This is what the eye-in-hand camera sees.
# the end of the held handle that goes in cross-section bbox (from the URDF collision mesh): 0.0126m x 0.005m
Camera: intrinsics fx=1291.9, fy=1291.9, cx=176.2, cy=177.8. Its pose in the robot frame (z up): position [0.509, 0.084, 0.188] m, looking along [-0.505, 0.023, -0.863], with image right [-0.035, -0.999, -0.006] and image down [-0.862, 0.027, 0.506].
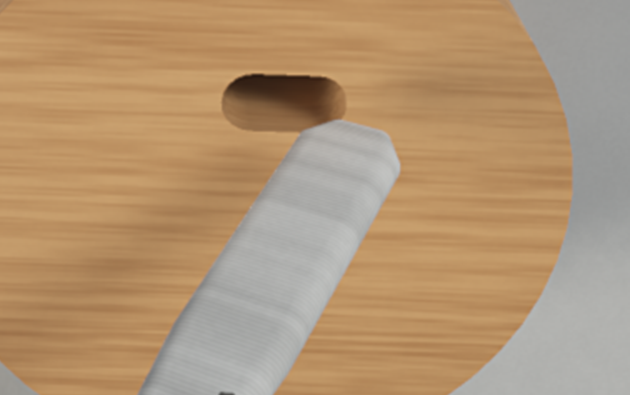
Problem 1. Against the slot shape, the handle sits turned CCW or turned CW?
CCW
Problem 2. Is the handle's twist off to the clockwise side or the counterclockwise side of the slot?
counterclockwise
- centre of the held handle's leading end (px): (360, 135)
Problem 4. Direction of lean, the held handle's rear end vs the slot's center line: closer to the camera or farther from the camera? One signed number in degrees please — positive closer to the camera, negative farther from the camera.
-5
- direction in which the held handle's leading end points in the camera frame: [0.45, -0.60, 0.66]
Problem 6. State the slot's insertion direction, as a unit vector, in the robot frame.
[0.00, 0.00, -1.00]
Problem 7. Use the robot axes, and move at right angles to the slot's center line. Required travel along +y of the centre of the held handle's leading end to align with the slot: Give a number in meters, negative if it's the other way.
+0.0082
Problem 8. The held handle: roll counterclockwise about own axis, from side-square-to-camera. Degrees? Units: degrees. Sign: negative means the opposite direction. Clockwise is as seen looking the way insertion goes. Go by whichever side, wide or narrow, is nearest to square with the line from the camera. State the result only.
+21
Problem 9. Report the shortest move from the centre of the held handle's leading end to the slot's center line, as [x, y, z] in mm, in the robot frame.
[-0.5, 8.2, 0.0]
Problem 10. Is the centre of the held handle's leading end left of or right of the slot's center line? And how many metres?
0.0082 m right
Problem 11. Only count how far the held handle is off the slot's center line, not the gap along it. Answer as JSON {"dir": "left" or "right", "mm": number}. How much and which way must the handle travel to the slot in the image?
{"dir": "left", "mm": 8.2}
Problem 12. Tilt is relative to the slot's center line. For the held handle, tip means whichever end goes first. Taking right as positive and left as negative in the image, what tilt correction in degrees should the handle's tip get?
-28°
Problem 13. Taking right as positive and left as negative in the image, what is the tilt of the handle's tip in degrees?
28°
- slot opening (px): (284, 103)
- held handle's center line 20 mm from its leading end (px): (293, 244)
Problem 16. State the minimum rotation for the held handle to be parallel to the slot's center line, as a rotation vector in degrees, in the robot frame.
[27, 10, 0]
